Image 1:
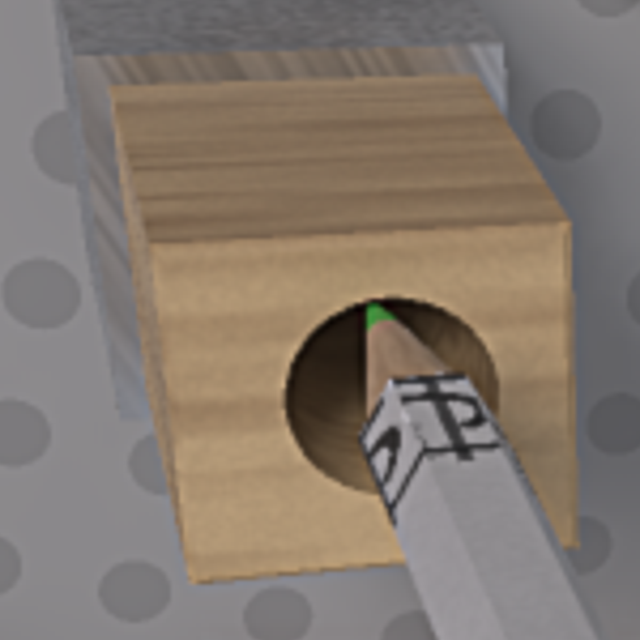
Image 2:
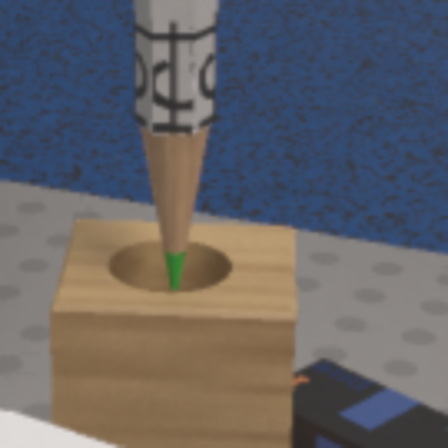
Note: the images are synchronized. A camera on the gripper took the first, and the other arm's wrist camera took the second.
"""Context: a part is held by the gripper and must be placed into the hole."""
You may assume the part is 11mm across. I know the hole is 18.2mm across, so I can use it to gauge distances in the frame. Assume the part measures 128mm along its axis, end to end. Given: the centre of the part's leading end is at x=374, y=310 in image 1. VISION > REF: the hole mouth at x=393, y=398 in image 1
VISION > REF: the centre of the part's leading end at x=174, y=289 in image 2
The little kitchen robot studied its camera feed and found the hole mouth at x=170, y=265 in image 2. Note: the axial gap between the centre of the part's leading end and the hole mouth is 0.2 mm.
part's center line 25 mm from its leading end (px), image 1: x=430, y=432
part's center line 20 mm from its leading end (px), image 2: x=174, y=157
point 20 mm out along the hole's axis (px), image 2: x=171, y=137
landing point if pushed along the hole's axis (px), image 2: x=174, y=290
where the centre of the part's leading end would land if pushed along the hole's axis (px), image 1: x=374, y=309
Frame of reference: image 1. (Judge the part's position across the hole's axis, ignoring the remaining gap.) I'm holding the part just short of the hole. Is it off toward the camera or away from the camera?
It's off toward the camera.
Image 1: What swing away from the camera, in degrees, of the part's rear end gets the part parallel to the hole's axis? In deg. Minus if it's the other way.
-1
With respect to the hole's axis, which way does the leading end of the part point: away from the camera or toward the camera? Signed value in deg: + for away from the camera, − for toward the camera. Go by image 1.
-1
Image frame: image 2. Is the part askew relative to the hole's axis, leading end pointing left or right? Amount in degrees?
right, 1°
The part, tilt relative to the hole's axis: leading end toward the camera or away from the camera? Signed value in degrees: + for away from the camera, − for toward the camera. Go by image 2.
-1
